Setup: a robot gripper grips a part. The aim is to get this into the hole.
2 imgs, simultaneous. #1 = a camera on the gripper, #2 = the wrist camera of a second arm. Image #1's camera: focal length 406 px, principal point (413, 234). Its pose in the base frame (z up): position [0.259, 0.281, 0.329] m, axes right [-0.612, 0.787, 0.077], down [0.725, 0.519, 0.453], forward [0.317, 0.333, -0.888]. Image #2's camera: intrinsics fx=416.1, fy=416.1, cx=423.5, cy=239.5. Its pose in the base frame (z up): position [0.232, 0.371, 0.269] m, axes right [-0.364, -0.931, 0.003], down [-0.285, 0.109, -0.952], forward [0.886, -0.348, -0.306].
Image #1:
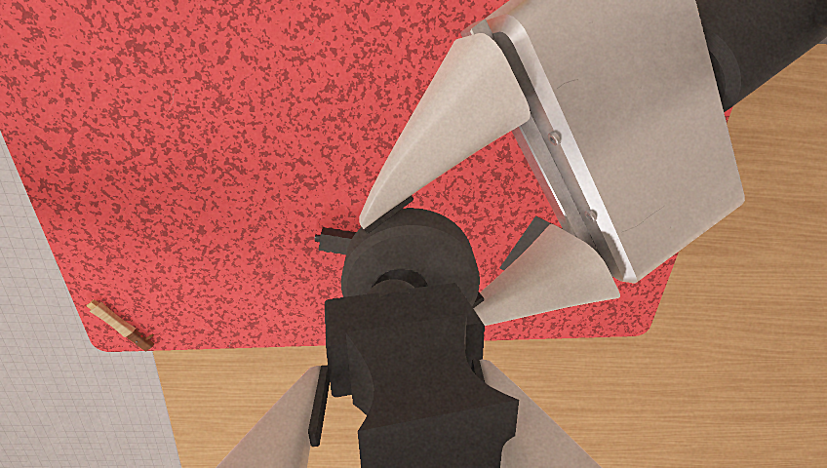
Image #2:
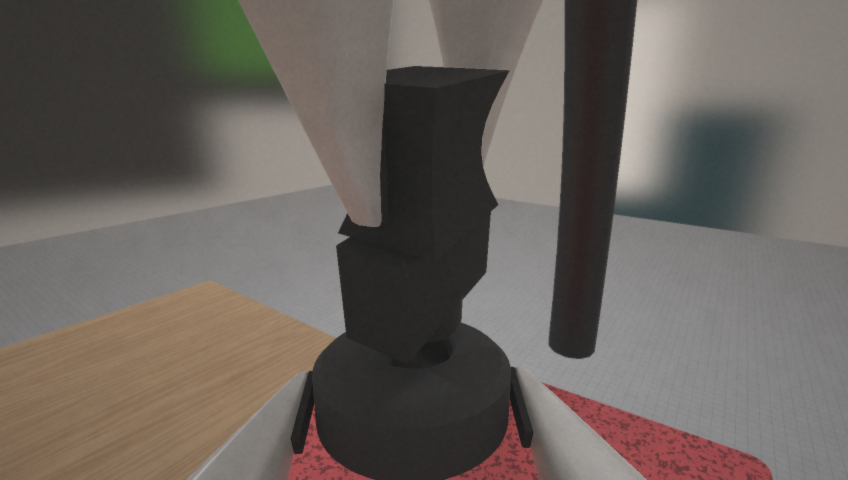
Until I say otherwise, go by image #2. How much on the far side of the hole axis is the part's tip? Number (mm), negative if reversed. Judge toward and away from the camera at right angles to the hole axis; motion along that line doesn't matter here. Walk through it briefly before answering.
Image #2: leading end at (424, 318), hole at (414, 345)
Image #1: leading end at (390, 303), hole at (400, 293)
Let g be the gap along the axis, d the offset away from image #2's camera, and s the offset to the right in image #2
s ≈ 2.6 mm
In image #2 it looks 7.0 mm out along the axis: 0.87 g + 0.48 d - 0.01 s = 7.0
In image #1 it looks -3.5 mm across the axis (right is positive): -0.85 d - 0.53 s = -3.5
Solving: g = 6.7 mm, d = 2.5 mm
So: 2.5
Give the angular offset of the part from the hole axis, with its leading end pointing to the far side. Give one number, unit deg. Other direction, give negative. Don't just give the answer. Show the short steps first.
If it were straight, the part would be seen about 65° from end-on
It's seen about 52° from end-on
Its back end leans 65 - 52 = 13° to the near side, so its leading end points to the far side
So: 13
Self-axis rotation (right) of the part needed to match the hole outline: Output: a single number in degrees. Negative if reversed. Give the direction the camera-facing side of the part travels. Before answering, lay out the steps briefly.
Across its leading end, its midline runs from (401, 310) to (449, 327)
Matched to the hole, that would run from (396, 319) to (452, 318)
So it's rolled about 32° left
So: 32
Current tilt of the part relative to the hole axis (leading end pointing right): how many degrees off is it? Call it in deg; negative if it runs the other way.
0
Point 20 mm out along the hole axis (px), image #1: (401, 332)
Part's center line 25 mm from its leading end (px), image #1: (405, 349)
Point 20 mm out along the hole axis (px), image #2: (414, 275)
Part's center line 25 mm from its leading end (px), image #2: (423, 235)
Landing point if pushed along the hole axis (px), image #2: (424, 341)
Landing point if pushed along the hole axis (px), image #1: (391, 291)
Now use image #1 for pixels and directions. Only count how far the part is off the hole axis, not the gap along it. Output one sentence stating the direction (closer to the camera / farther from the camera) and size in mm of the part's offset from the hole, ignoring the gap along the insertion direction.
The part is 0.8 mm closer to the camera.
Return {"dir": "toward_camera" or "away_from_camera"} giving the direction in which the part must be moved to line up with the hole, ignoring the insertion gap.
{"dir": "away_from_camera"}
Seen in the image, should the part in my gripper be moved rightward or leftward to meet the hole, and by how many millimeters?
Rightward, 3.5 mm
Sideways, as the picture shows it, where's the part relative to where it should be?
Too far left
